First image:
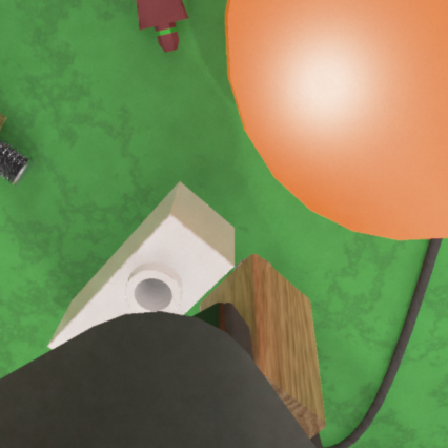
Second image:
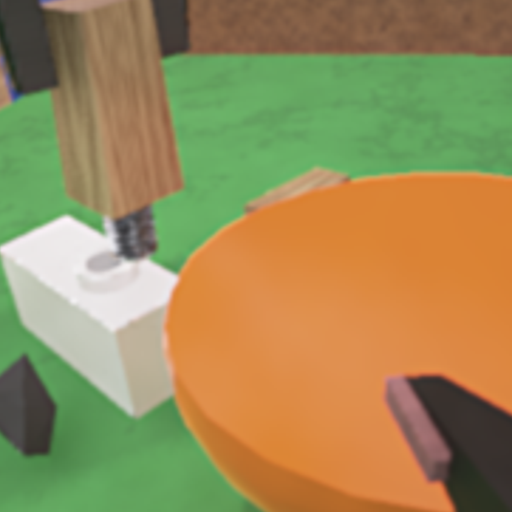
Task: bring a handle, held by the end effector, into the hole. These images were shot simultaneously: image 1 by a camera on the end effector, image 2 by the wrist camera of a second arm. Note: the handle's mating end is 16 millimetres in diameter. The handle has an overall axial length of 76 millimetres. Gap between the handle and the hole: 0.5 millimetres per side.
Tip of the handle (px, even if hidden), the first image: x=253, y=274
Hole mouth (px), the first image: x=153, y=295
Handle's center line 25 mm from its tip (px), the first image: x=255, y=310
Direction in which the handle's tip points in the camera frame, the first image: [0.02, -0.44, 0.90]
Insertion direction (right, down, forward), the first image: [0.00, -0.47, 0.88]
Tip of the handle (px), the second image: x=134, y=251
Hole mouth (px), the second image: x=105, y=261
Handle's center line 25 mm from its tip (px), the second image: x=122, y=178
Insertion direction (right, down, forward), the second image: [0.16, 0.84, 0.51]
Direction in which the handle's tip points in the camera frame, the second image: [0.13, 0.85, 0.51]
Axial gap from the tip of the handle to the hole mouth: 29.0 mm
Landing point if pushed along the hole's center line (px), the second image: x=150, y=325
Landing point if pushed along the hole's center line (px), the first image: x=251, y=241
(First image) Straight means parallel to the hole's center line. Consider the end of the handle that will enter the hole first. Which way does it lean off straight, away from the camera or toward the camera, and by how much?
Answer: Away from the camera, 2°
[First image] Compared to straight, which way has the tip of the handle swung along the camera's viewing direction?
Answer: Away from the camera
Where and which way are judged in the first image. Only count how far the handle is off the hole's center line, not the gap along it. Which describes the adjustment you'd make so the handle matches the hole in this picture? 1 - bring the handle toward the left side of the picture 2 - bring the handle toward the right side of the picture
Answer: 1
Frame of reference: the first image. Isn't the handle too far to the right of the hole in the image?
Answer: Yes
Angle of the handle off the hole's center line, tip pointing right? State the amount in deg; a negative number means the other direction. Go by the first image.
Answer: +1
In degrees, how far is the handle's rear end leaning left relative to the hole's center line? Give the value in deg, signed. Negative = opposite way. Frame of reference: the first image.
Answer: +1
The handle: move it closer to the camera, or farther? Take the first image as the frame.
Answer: Farther
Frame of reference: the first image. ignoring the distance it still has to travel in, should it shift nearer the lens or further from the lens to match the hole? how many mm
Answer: further from the lens, 32.0 mm
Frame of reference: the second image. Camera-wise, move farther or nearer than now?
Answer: Farther
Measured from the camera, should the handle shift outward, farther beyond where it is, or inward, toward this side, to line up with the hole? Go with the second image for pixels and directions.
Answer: Outward
